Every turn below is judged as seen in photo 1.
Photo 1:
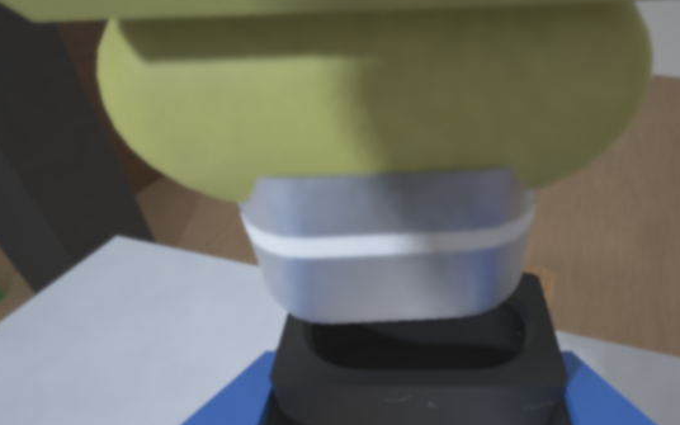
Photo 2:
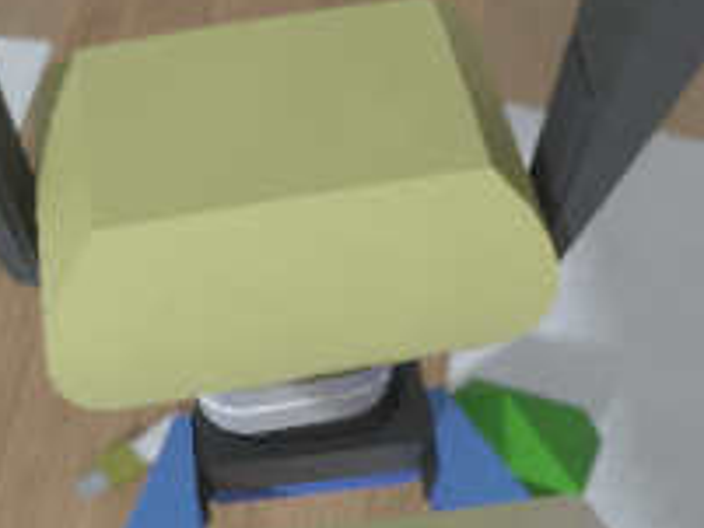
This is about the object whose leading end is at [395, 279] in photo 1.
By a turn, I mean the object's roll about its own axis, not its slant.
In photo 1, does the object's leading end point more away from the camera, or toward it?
away

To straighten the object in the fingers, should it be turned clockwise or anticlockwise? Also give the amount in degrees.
clockwise, 8.3 degrees
